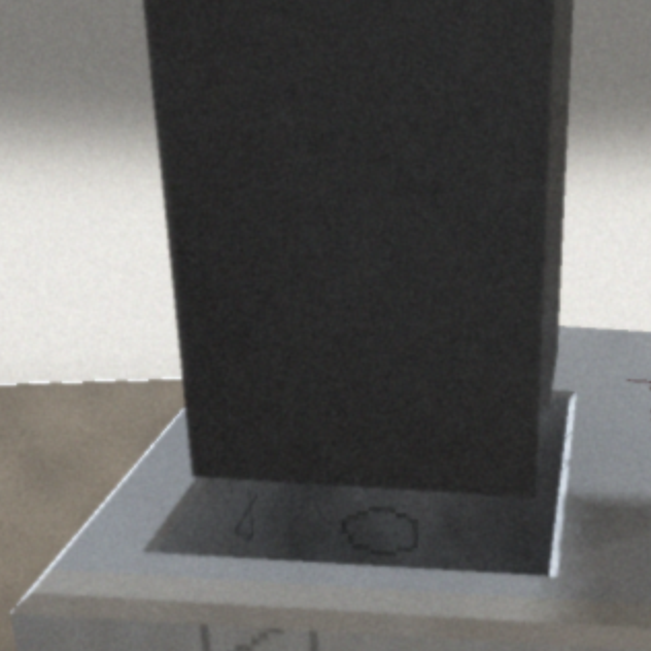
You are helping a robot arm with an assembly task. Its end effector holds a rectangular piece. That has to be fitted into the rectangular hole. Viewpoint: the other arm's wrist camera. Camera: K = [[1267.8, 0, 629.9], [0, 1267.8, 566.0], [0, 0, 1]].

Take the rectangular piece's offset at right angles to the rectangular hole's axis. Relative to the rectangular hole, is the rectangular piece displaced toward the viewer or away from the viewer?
Toward the viewer
